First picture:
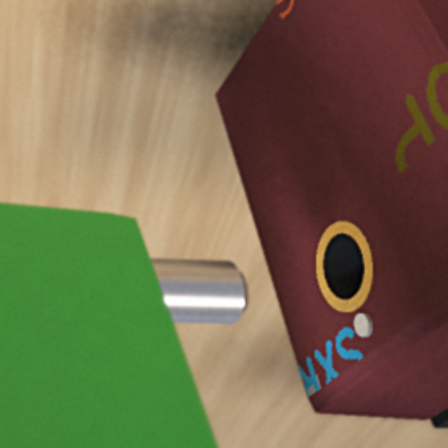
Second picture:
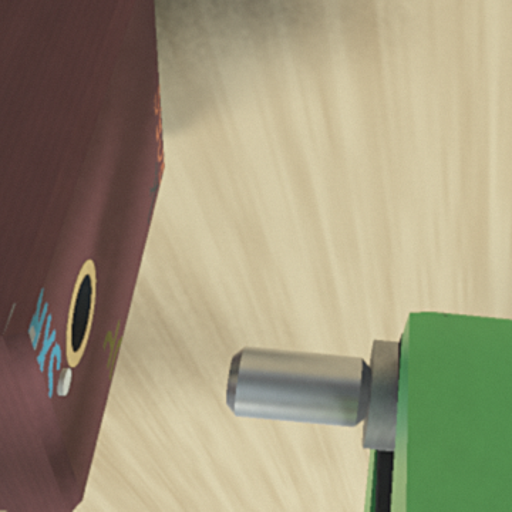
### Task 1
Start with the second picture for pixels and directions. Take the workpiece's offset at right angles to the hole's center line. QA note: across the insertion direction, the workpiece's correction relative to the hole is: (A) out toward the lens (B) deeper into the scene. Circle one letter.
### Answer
B
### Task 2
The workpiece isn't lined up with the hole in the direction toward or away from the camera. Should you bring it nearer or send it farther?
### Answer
Farther
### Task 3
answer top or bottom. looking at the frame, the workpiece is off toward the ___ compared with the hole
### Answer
bottom
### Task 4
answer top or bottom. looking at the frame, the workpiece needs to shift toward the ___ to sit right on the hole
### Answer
top
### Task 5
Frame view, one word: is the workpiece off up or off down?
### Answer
down
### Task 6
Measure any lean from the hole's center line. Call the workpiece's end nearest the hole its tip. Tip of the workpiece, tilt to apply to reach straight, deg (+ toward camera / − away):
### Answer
3°
